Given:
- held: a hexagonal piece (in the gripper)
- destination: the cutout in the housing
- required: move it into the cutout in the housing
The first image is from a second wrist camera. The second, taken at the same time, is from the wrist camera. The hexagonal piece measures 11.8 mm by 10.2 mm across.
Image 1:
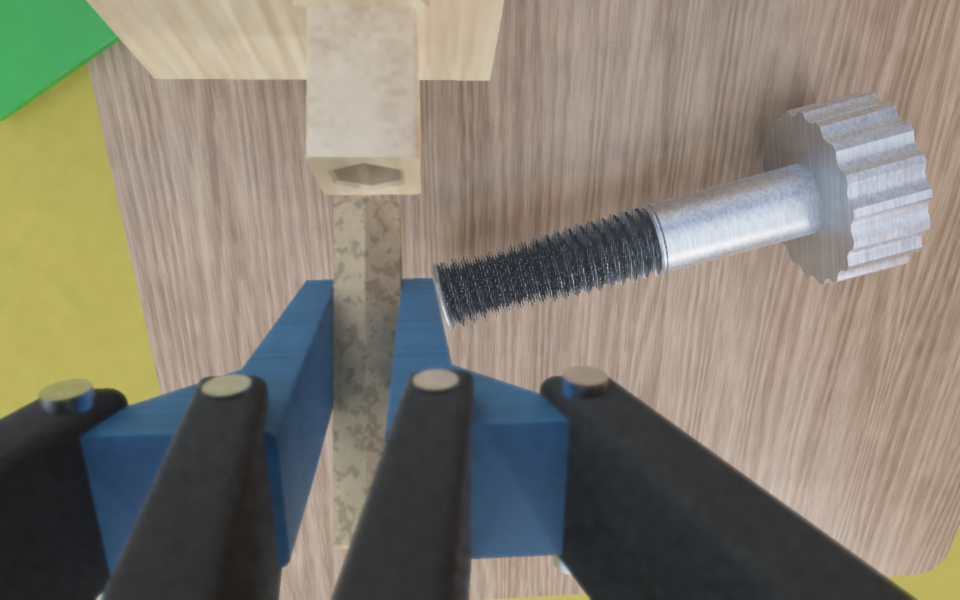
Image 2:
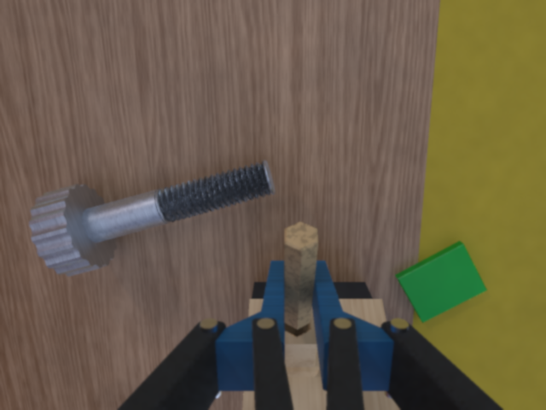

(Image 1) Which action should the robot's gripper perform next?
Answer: It's lined up and straight, so slide it straight in.
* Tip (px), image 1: (368, 206)
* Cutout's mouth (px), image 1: (368, 177)
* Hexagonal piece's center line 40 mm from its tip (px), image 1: (369, 461)
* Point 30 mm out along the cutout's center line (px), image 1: (369, 364)
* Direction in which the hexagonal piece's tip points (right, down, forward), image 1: [-0.03, -0.99, 0.14]
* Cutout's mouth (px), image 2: (296, 322)
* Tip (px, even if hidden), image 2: (297, 316)
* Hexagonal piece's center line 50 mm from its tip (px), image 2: (301, 238)
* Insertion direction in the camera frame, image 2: [0.00, 0.68, 0.74]
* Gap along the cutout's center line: 5 mm
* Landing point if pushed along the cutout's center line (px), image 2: (296, 322)
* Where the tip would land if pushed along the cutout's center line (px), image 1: (368, 177)
